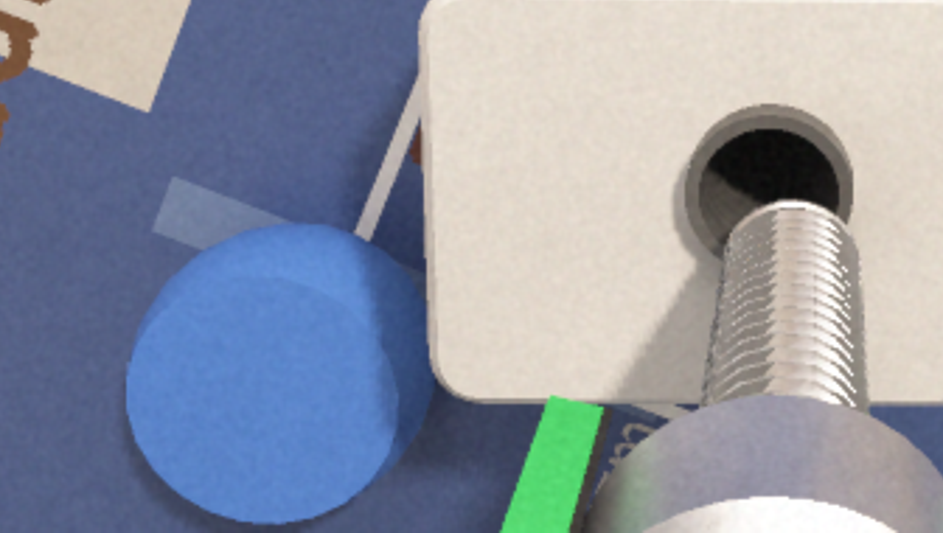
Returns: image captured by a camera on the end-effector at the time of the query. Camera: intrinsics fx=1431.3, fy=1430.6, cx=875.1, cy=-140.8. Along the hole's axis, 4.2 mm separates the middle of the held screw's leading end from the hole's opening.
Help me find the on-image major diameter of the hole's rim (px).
141 px

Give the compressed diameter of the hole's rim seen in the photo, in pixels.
132 px

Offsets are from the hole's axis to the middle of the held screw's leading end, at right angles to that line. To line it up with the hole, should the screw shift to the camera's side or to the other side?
the camera's side

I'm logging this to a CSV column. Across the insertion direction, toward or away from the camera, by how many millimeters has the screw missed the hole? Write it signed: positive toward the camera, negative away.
-8.0

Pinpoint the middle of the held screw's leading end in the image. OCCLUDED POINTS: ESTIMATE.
(791, 262)

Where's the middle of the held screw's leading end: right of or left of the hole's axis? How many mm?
Right, 4.1 mm

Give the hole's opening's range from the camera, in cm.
21.2 cm

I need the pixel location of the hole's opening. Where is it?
(769, 195)

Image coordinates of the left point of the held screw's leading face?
(728, 258)

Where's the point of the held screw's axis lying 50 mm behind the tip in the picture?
(780, 467)

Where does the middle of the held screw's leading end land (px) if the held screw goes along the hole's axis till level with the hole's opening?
(792, 250)

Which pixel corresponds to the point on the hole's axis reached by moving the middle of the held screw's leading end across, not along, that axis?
(767, 207)

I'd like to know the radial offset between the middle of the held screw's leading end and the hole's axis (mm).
9.0 mm
